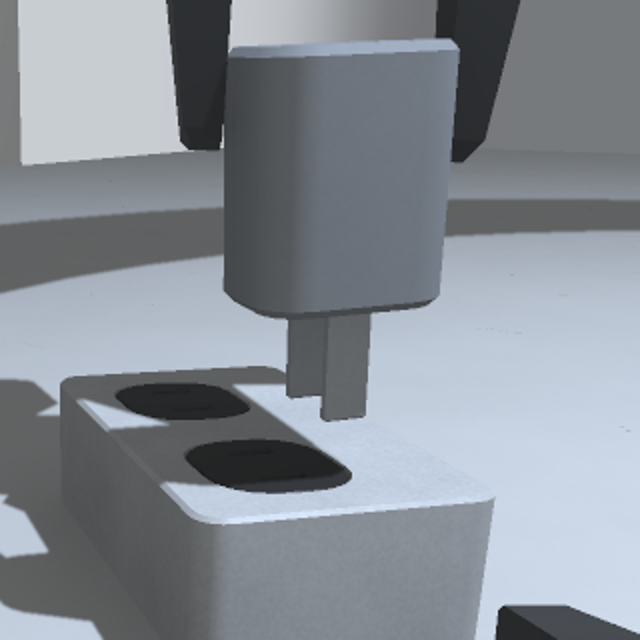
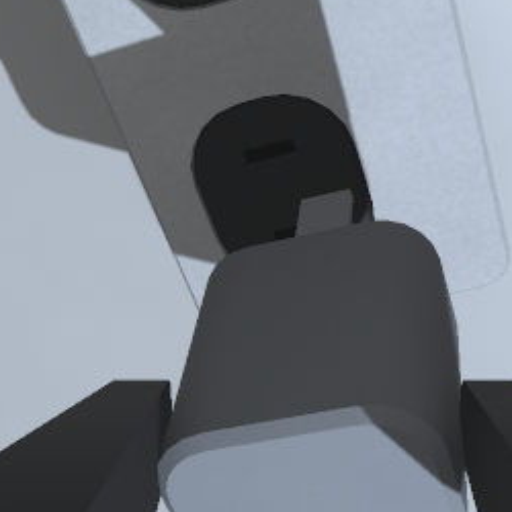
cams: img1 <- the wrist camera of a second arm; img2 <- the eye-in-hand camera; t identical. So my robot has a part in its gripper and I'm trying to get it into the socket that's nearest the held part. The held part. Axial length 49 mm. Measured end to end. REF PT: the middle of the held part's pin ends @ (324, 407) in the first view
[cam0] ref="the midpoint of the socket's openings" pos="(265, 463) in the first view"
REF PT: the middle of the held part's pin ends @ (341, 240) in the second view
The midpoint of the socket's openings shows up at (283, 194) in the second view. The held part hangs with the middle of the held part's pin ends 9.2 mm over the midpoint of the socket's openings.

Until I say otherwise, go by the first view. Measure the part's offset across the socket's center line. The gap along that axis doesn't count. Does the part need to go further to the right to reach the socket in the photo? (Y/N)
N

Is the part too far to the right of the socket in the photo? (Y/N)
Y

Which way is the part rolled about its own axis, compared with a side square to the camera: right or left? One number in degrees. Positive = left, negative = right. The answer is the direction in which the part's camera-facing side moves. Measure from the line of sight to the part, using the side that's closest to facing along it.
-24.8

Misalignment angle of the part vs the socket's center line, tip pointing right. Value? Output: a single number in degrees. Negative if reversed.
+2.0

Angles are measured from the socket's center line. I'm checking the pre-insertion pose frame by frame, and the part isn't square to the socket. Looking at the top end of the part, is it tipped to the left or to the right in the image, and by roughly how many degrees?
To the left, about 2.0°

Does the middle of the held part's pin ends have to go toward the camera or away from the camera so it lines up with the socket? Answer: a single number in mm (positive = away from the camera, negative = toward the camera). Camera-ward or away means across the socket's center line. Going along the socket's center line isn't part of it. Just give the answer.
+1

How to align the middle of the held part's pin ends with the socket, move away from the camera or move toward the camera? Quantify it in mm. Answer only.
Away, 1 mm

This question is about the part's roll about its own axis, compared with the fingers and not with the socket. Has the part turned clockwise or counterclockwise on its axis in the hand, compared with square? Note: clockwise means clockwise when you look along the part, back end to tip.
Counterclockwise

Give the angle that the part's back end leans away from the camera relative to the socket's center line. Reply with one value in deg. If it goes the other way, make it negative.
-2.2

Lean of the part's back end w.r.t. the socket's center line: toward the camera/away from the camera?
Toward
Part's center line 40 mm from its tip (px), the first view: (336, 114)
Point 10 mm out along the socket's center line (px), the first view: (269, 399)
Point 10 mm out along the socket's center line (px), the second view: (279, 231)
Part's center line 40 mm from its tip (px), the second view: (319, 454)
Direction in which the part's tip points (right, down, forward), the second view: [0.08, -0.63, 0.78]
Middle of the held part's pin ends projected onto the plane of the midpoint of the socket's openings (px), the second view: (341, 205)
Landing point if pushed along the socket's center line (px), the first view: (319, 467)

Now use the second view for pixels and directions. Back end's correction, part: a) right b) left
a

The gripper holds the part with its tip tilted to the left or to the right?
The tip is tilted to the right.

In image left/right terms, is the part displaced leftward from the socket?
No

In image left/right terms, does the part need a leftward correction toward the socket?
Yes
